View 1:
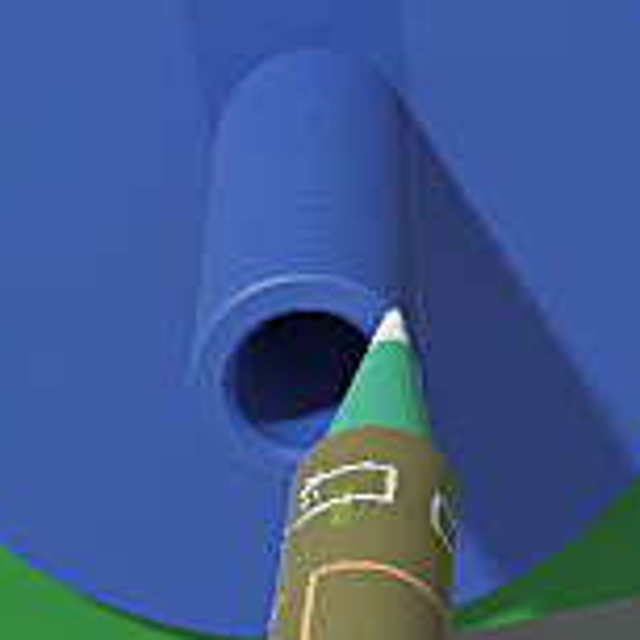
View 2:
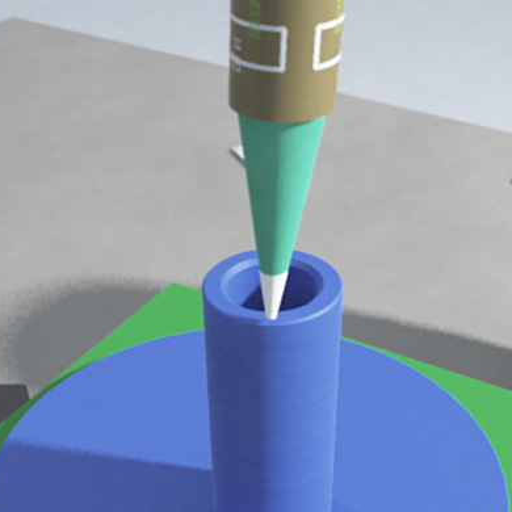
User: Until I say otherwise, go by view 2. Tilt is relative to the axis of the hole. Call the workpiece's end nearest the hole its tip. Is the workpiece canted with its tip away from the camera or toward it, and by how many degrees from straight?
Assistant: Tip toward the camera, 2°
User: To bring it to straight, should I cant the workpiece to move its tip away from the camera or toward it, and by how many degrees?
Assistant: Tip away from the camera, 2°
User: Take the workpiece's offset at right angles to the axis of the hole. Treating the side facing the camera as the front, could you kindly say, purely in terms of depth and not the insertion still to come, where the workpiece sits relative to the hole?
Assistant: In front of it
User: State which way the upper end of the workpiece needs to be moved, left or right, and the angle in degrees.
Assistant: Left, 3 degrees
